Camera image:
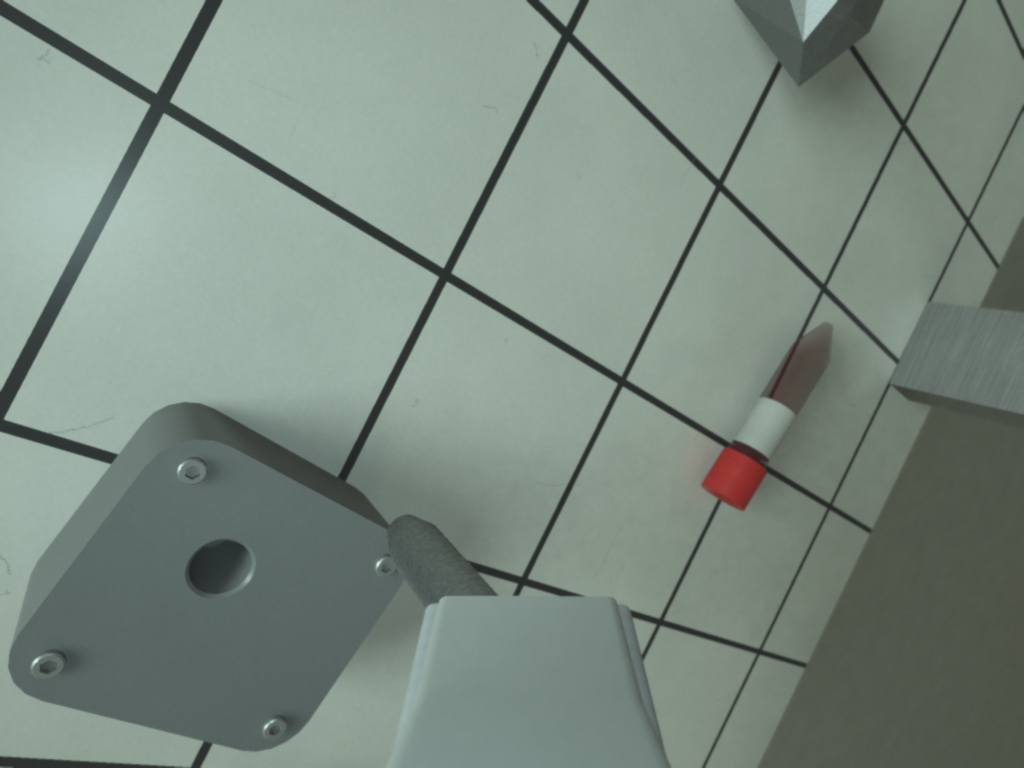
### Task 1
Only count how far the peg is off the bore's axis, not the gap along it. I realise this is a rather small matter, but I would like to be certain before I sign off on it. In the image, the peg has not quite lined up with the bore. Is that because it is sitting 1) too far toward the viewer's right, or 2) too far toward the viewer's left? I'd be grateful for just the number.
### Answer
1
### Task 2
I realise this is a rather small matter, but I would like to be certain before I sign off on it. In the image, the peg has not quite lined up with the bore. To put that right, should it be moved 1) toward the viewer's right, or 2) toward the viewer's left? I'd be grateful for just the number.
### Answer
2
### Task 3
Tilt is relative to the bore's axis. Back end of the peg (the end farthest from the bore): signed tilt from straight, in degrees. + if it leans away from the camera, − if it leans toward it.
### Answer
5°
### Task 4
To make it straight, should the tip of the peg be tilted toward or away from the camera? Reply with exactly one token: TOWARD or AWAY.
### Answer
AWAY
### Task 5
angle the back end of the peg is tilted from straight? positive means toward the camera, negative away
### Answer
-5°
